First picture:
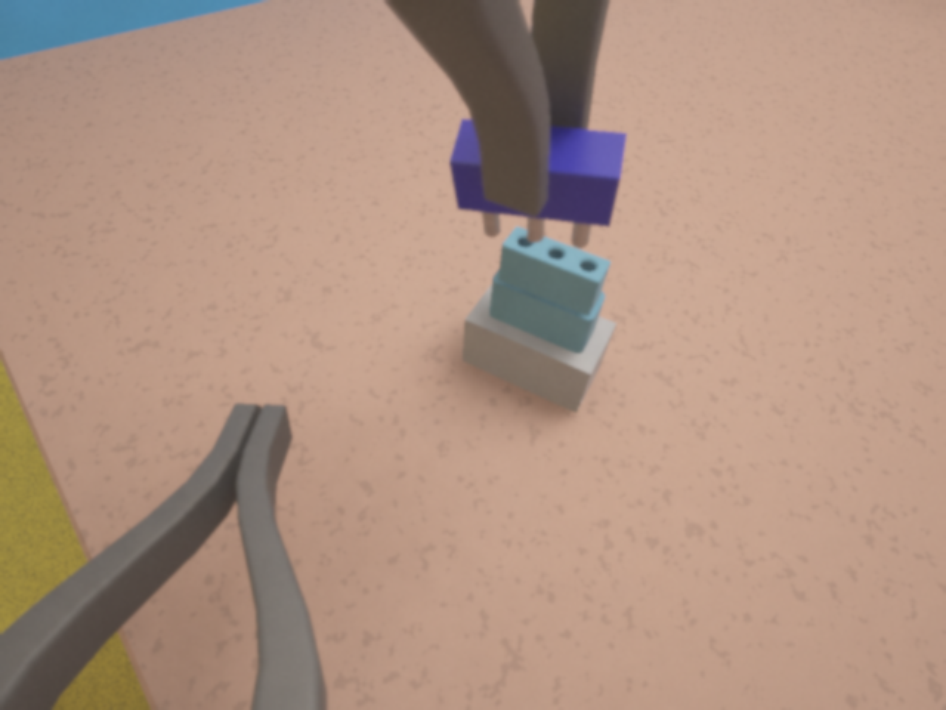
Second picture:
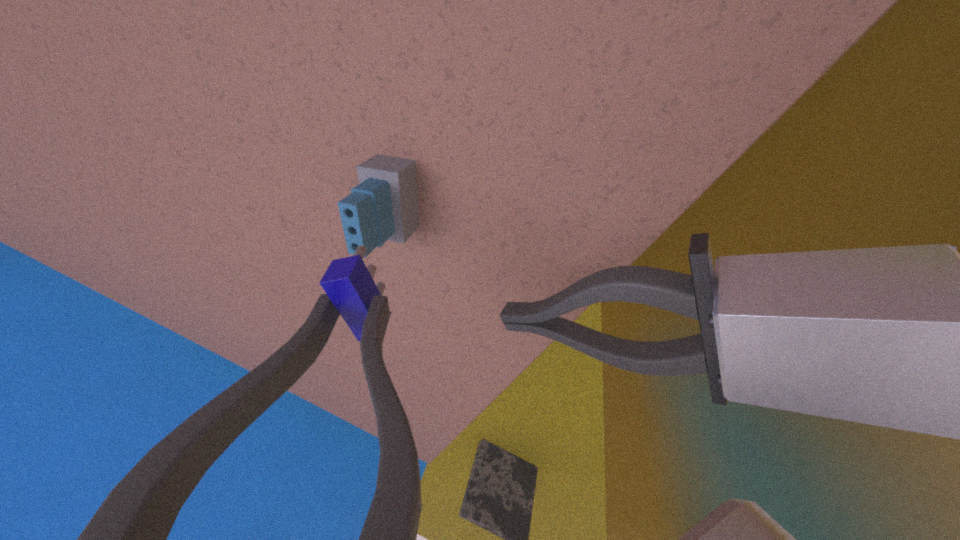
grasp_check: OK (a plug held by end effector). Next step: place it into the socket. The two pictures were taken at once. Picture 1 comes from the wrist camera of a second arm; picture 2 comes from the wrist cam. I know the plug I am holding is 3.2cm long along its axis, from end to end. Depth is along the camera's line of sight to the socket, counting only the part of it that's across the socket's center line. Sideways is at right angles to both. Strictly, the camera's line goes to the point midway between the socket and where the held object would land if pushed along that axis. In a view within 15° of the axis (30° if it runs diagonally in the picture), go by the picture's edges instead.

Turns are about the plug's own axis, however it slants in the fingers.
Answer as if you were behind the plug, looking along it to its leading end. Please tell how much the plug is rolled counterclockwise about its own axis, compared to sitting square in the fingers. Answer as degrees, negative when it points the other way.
16
